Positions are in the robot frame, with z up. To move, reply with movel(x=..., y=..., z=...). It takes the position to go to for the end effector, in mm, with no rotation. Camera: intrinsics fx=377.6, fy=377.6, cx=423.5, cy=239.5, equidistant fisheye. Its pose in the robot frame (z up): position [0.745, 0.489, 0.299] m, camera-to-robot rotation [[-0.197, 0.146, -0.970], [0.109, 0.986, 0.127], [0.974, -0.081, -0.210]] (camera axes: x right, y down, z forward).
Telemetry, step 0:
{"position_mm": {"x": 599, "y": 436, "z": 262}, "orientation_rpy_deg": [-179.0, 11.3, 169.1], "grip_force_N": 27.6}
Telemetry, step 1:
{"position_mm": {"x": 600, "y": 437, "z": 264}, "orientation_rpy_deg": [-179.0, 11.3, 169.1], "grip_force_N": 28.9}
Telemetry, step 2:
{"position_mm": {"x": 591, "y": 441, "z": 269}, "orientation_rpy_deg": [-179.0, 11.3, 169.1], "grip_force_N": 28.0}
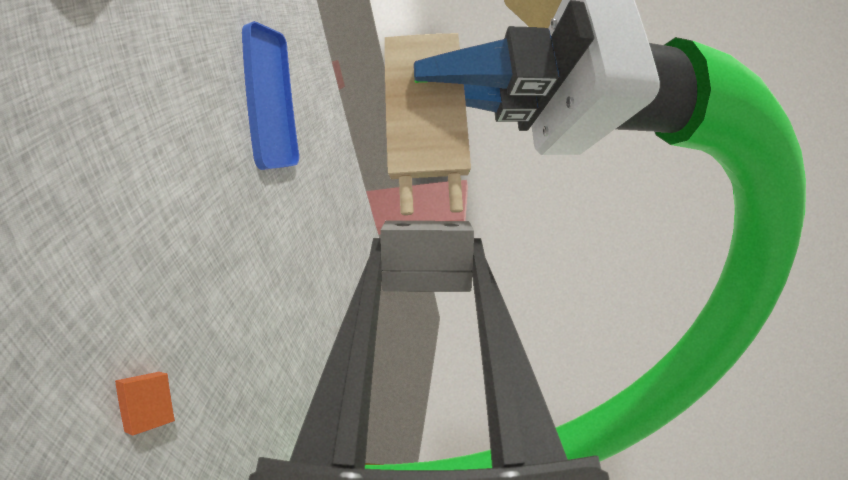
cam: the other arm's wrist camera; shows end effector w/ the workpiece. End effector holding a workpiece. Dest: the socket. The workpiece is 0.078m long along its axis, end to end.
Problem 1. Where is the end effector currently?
{"x": 591, "y": 441, "z": 269}

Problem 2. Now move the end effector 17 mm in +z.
movel(x=591, y=441, z=286)
